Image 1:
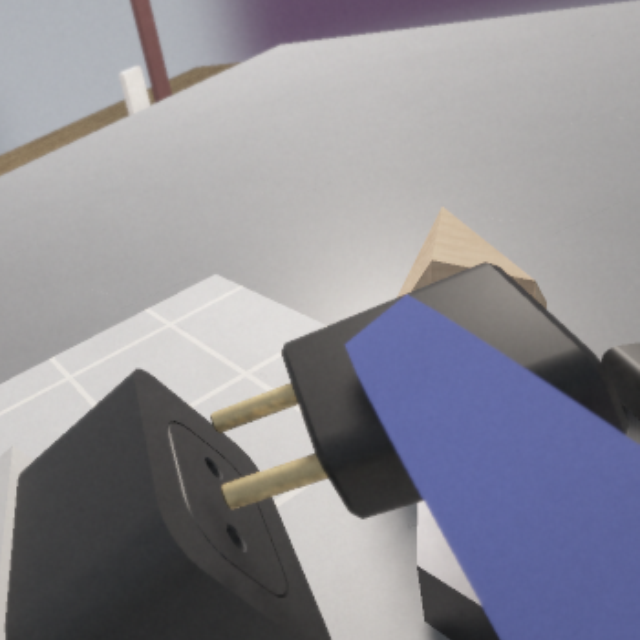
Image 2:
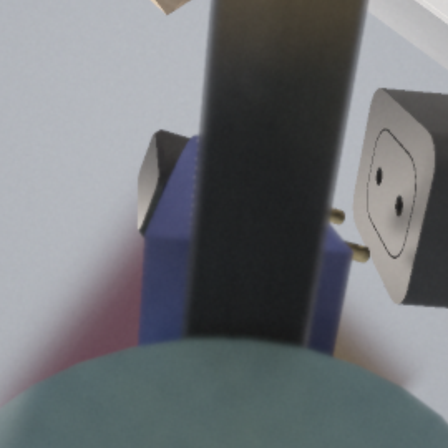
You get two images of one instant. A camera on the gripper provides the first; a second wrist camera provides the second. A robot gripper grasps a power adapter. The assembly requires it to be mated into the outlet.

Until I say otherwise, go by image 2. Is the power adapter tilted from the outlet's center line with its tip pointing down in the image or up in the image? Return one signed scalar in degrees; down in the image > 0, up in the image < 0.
10
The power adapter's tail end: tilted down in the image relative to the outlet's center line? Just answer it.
no
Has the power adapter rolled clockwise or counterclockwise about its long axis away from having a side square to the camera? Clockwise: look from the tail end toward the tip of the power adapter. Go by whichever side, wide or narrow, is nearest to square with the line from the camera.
clockwise
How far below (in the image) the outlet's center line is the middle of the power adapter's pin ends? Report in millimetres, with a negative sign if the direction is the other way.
13
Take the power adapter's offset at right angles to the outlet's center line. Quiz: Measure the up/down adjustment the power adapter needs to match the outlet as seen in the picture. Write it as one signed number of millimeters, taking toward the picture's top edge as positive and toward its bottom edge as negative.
+13 mm
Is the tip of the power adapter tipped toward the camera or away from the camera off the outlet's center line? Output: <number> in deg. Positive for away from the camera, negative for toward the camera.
14
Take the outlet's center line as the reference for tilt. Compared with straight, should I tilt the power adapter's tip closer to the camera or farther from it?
Closer to the camera.
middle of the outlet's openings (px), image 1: (224, 500)
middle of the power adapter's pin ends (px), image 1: (219, 458)
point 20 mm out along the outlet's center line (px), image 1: (297, 443)
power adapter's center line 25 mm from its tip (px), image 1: (345, 413)
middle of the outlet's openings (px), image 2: (388, 190)
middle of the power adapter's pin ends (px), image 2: (353, 235)
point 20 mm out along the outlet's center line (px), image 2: (317, 184)
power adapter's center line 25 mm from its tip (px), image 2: (272, 212)
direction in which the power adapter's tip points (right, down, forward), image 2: [0.93, 0.29, 0.24]
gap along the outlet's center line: 9 mm
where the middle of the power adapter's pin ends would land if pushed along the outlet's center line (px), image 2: (384, 238)
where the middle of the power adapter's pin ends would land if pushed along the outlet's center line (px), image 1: (186, 484)
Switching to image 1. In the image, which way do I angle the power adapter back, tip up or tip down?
Tip down
